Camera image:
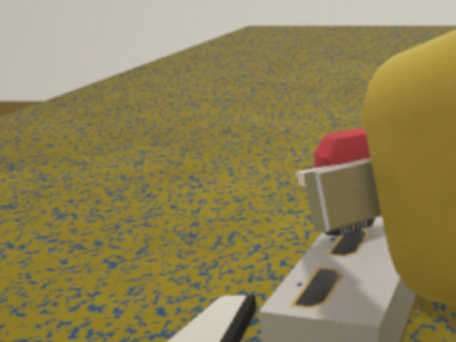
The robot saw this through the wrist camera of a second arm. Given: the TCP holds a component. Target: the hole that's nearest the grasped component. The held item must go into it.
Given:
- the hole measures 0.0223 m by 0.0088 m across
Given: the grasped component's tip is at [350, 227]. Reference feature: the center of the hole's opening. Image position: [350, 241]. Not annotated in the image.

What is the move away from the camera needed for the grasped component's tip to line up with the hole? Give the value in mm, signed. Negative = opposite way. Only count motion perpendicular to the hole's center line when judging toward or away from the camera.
-1.8
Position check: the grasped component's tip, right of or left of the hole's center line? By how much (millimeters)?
0.2 mm right
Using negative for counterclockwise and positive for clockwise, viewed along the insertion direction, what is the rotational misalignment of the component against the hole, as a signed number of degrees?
+42°
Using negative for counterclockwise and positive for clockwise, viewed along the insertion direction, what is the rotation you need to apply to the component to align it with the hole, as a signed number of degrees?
-42°
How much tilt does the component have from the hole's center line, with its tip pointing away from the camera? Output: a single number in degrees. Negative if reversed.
0
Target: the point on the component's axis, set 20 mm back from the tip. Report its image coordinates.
[349, 179]
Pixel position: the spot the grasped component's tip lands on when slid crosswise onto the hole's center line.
[349, 229]
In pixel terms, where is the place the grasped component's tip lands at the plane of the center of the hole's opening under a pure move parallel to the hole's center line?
[350, 239]
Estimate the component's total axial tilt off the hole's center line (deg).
0
